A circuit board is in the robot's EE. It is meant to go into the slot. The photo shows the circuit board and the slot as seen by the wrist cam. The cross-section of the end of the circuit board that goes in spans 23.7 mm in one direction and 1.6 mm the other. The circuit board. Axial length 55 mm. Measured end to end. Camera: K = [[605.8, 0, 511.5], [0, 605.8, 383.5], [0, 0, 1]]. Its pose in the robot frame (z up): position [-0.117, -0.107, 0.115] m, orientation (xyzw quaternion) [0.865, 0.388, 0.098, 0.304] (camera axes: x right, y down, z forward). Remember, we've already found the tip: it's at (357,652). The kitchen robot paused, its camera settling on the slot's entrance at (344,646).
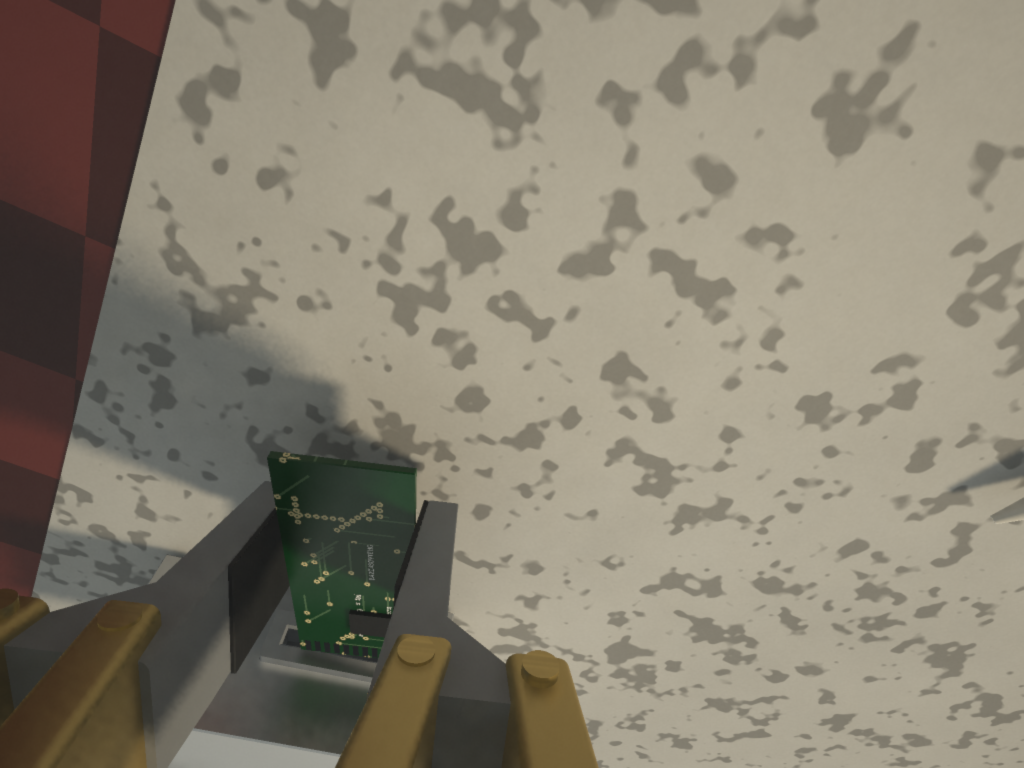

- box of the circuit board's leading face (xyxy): [301, 643, 413, 662]
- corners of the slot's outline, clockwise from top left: (288,626), (404,649), (400,665), (282,642)
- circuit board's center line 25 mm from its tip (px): (351,579)
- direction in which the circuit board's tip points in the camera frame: [-0.10, 0.81, 0.58]
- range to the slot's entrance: 14.9 cm
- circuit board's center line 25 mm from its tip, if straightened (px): (370,586)
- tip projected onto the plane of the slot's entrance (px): (356,660)

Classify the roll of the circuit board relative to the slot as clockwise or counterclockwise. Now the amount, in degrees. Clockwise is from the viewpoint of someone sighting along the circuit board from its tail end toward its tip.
0°

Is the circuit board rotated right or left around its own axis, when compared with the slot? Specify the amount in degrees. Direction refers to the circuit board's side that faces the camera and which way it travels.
0°

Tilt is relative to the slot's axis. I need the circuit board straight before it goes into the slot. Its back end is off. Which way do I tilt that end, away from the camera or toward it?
Toward the camera.

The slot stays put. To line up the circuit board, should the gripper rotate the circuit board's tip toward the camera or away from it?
Rotate the tip 3° away from the camera.

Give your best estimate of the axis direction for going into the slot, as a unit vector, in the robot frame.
[0.54, -0.84, 0.00]

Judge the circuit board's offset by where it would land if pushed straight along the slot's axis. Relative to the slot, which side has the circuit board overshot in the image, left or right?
Right

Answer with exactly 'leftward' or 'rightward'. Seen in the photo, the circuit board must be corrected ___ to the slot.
leftward

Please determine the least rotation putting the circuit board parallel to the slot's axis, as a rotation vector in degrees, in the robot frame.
[2, 1, -9]

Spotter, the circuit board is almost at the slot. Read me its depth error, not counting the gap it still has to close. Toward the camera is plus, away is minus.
+2.9 mm
